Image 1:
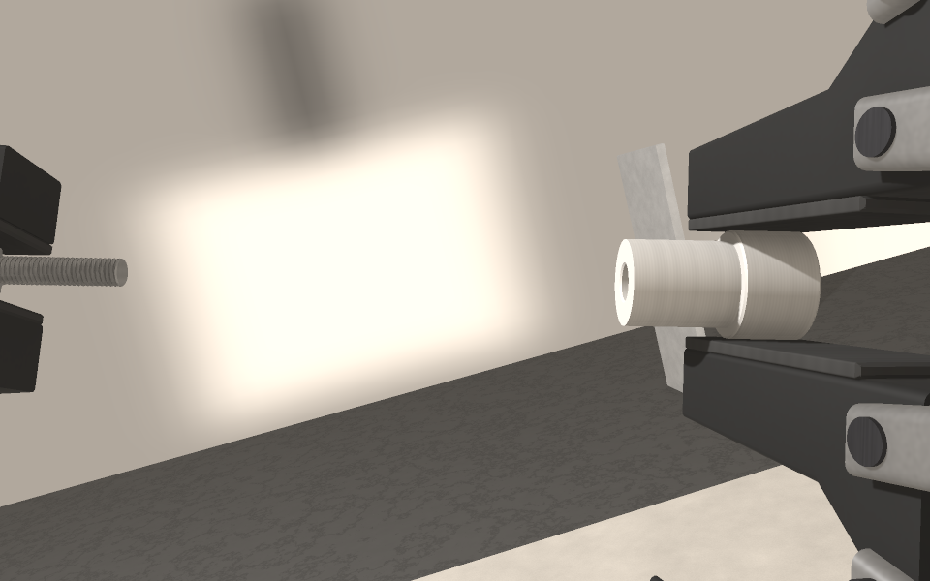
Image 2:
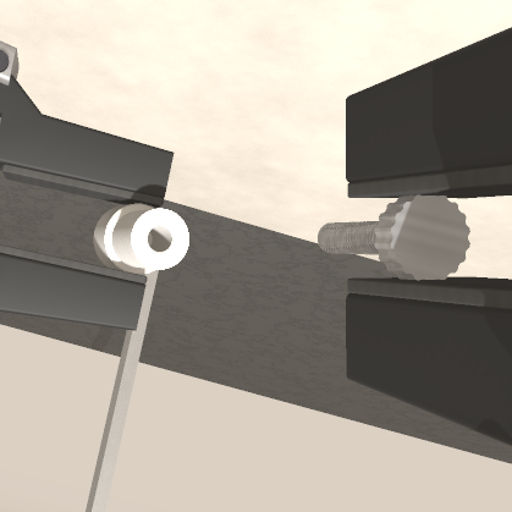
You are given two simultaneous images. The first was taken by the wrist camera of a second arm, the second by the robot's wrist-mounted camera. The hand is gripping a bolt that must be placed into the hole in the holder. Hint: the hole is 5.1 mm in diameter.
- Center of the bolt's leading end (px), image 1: (122, 272)
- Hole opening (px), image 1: (623, 282)
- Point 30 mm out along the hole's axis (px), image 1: (407, 278)
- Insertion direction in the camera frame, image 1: [1.00, 0.02, 0.01]
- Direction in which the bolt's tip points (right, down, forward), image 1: [1.00, 0.02, 0.01]
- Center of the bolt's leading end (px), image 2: (330, 238)
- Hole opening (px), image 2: (160, 238)
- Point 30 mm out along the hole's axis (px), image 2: (216, 238)
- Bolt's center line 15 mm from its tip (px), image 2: (394, 237)
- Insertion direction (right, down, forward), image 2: [-0.22, -0.01, 0.97]
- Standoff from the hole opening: 69.4 mm
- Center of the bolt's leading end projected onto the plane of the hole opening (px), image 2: (160, 238)
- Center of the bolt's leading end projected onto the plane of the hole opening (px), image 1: (623, 282)

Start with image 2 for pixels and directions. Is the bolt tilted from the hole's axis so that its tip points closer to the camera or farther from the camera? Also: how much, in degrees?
0 degrees
